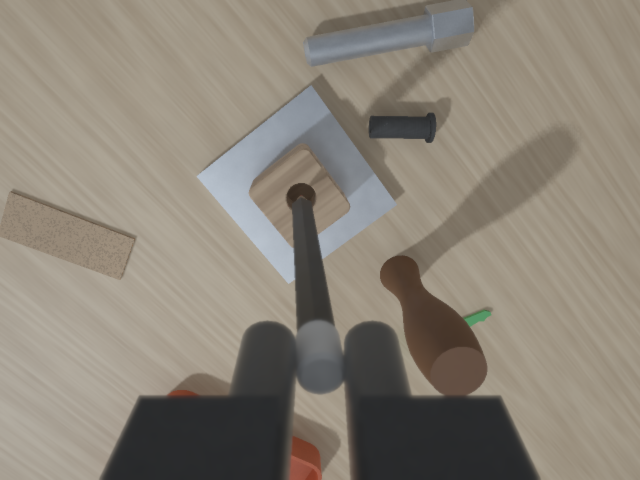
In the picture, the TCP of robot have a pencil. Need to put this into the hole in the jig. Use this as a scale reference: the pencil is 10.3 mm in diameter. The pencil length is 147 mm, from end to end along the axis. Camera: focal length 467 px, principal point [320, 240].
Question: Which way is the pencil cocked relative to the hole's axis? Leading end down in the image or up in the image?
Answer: up
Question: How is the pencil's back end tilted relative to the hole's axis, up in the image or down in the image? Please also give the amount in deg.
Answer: 2° down
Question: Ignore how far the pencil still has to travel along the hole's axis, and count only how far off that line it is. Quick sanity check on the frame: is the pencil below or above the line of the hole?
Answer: Above
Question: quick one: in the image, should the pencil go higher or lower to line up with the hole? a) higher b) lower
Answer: b
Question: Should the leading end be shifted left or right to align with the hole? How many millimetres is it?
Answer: 0.3 mm right
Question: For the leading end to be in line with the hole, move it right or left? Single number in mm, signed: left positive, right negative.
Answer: -0.3
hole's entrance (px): [301, 198]
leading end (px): [300, 195]
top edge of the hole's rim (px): [301, 183]
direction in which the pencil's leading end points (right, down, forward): [-0.07, -0.34, 0.94]
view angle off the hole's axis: 13°
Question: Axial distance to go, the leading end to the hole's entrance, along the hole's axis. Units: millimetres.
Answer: Hard to tell from nearly end-on: about 0 to 10 mm. A side view would settle it.
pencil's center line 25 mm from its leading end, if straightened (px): [302, 207]
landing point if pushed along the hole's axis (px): [300, 194]
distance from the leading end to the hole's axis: 2.0 mm
